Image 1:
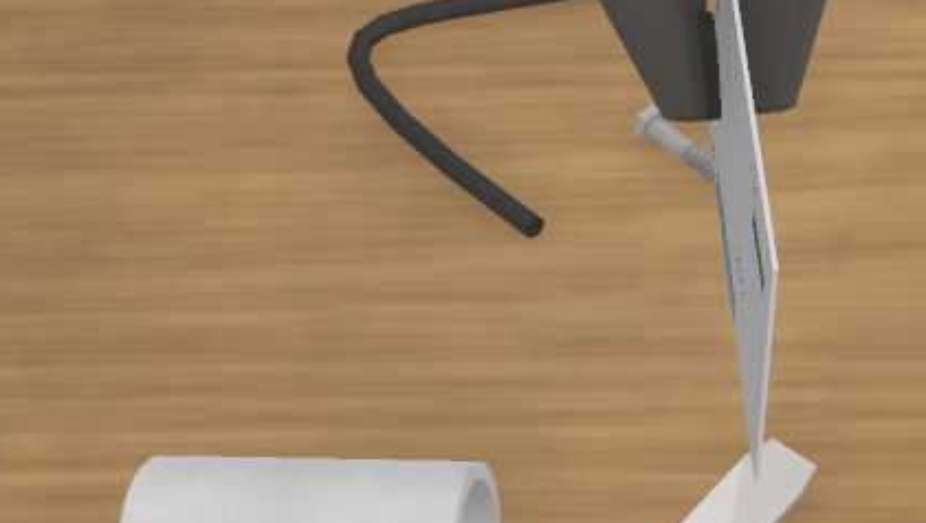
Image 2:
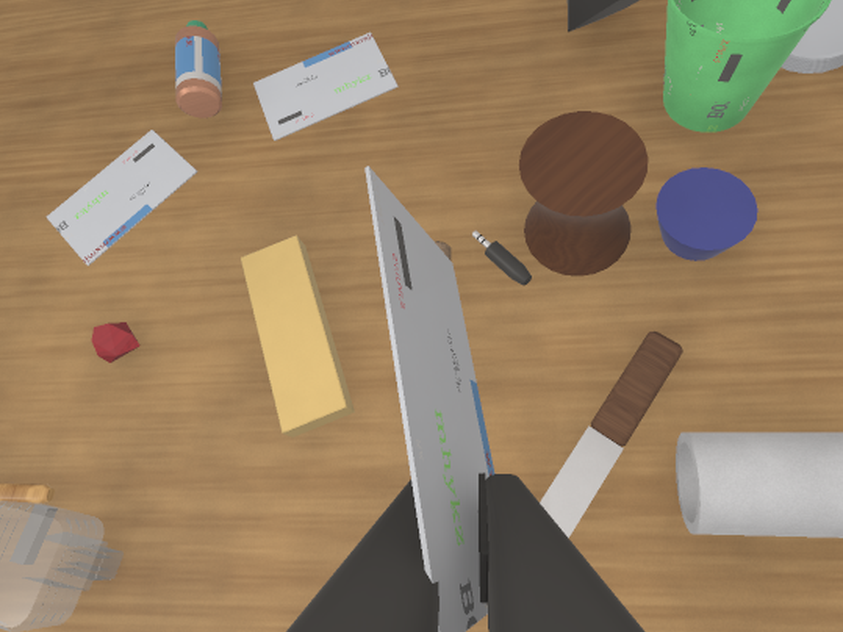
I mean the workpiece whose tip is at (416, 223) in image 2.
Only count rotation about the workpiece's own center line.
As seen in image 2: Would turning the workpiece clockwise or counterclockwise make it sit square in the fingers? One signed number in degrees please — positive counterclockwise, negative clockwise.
-17.2
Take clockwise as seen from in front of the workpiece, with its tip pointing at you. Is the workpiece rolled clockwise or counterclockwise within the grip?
clockwise
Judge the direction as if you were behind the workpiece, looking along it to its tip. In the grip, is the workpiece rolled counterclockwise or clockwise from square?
counterclockwise
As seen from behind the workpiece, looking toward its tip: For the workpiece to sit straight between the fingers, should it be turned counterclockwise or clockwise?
clockwise
